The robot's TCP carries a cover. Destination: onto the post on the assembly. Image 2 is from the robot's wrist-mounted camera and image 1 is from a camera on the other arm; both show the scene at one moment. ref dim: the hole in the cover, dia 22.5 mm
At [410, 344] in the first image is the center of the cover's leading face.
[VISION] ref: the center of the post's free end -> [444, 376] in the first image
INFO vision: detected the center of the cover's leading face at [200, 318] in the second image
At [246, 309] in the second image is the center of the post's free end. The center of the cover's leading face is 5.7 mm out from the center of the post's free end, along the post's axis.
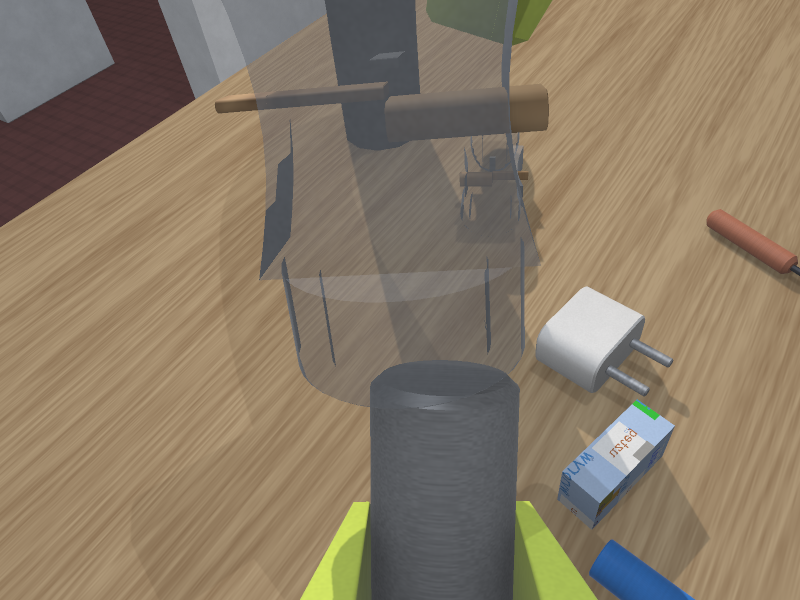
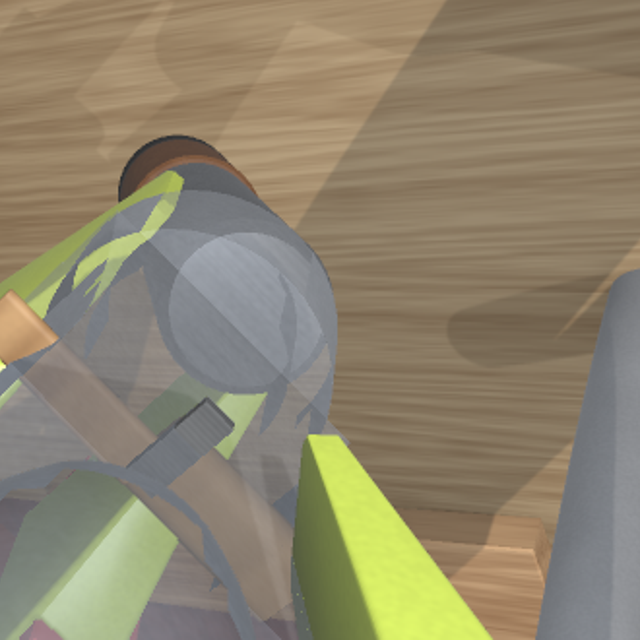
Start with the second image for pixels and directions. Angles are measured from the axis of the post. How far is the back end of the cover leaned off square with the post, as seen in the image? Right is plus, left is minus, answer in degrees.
-14°
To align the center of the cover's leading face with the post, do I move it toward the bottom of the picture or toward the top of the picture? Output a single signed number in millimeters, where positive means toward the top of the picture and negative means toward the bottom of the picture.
-0.4
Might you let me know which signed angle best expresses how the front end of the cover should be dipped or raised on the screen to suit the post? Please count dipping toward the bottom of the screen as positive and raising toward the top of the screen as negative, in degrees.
+9°
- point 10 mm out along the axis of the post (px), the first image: [445, 310]
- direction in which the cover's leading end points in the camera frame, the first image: [0.09, 0.90, 0.42]
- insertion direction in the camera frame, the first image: [0.00, 0.99, 0.15]
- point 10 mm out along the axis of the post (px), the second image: [259, 330]
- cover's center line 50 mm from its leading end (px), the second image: [106, 567]
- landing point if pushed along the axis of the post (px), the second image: [196, 306]
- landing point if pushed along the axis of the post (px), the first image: [410, 383]
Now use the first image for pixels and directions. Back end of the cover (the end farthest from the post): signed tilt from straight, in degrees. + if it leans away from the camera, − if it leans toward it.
-17°
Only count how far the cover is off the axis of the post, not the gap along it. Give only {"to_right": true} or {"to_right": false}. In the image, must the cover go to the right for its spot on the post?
{"to_right": true}
